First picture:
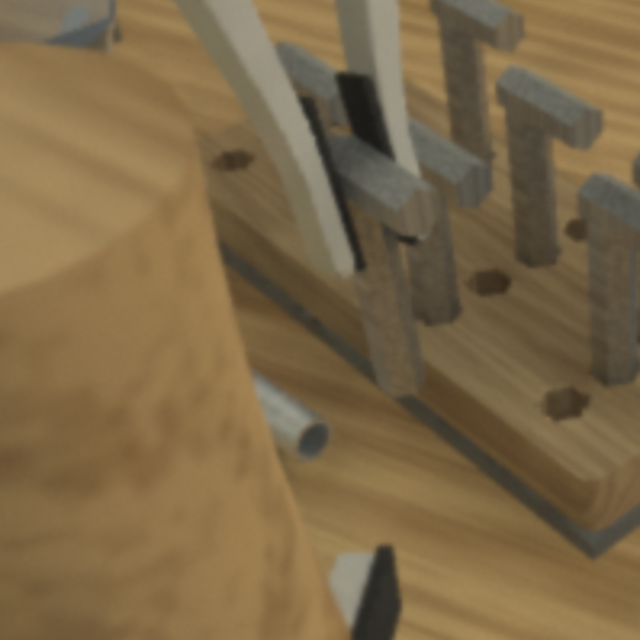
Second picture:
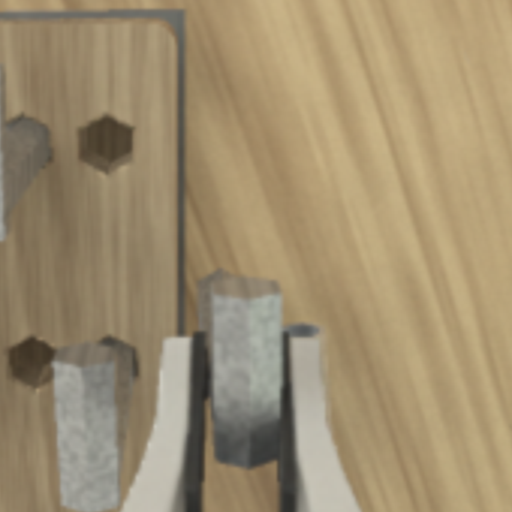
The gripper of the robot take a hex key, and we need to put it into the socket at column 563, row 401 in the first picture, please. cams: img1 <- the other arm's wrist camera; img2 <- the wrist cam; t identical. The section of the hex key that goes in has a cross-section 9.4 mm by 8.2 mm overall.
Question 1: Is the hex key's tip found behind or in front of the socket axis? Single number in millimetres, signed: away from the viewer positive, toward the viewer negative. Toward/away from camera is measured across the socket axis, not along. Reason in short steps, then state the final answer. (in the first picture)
Tip at (403,383), socket at (563,401)
Gap along the axis ≈ 0.3 mm
Pushed straight in, it lands at (403,384)
Its miss has a component of 34.2 px away from the viewer
Scale that way ≈ 3.49 px/mm
Offset = 34.2 / 3.49 = 9.8 mm
Final answer: 9.8

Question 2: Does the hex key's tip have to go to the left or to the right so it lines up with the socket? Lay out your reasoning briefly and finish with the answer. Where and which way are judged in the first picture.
Tip at (403,383), socket at (563,401)
Gap along the axis ≈ 0.3 mm
Pushed straight in, it lands at (403,384)
Its miss has a component of 156.9 px to the left
Scale that way ≈ 5.18 px/mm
Offset = 156.9 / 5.18 = 30.3 mm
Final answer: Right

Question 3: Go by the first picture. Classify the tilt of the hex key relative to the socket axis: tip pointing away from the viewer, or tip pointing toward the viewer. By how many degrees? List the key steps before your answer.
If it were straight, the hex key would be seen about 48° from end-on
It's seen about 47° from end-on
Its rear end leans 48 - 47 = 1° toward the viewer, so its tip points away from the viewer
Final answer: Away, 1 degree

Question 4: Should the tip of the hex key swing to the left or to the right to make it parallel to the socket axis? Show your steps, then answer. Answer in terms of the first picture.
Tip at (403,383)
50 mm back along its center line: (354,170)
If it were straight, that would be at (365,165)
The difference has a component of 11.1 px to the left
At about 6.04 px/mm, that's 11.1 / 6.04 = 1.8 mm
Its rear end leans asin(1.8 / 50) = 2° that way, so its tip points to the right
Final answer: Left

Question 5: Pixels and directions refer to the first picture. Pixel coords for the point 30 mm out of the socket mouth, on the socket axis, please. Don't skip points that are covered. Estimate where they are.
(556,278)

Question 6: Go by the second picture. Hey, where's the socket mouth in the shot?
(106,145)

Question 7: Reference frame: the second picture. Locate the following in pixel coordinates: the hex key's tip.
(220,293)

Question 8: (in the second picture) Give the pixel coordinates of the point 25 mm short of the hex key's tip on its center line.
(231,346)

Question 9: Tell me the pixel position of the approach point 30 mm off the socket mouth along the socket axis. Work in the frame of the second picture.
(87,185)

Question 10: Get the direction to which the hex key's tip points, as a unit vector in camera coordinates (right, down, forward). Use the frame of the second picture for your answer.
[-0.08, -0.27, 0.96]

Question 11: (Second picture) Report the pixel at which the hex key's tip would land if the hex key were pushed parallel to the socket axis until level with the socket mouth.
(220,292)
